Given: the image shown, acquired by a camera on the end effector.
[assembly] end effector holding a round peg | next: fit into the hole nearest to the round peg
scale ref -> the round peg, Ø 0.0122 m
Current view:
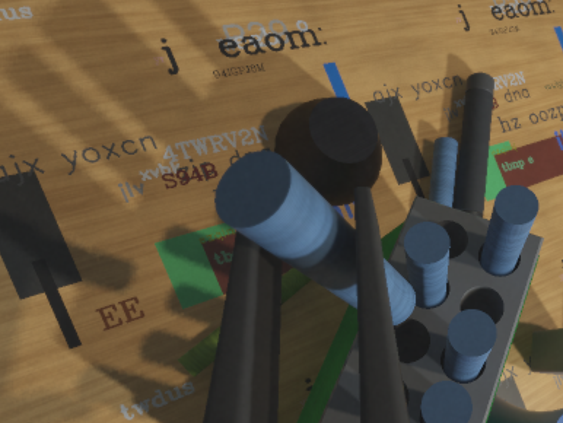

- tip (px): (391, 301)
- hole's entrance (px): (407, 340)
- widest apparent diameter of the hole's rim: 45 px
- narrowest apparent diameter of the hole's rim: 44 px
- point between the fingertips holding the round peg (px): (315, 208)
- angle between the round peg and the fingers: 91°
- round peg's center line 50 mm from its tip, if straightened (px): (365, 199)
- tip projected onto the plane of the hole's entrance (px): (401, 341)
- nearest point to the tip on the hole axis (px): (399, 300)
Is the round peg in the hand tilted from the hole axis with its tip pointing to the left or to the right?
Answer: right
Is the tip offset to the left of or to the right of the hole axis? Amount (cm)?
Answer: left, 0.19 cm
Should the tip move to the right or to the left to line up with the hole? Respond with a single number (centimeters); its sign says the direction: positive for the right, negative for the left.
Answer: 0.19
